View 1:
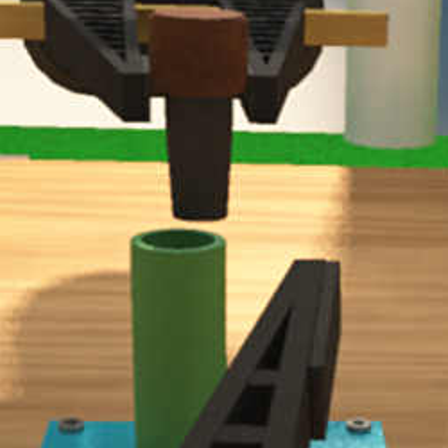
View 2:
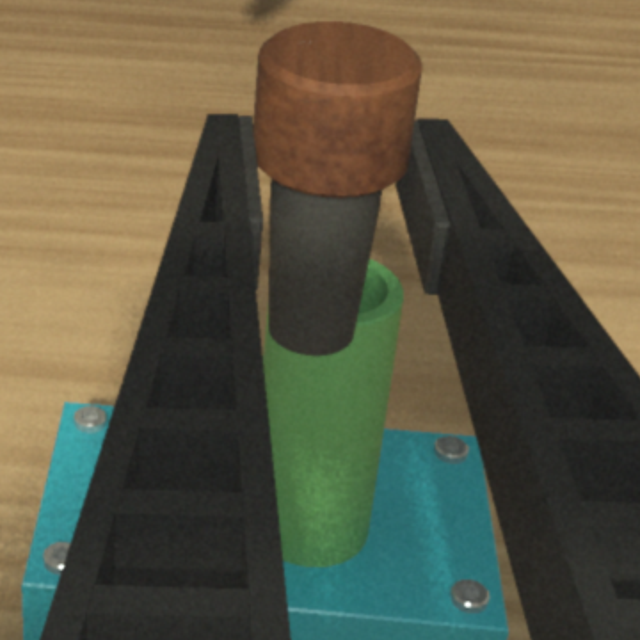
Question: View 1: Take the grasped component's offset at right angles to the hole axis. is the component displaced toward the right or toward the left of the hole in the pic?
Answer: toward the right
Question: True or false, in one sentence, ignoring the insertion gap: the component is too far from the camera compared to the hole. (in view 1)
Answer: True, it is too far from the camera.
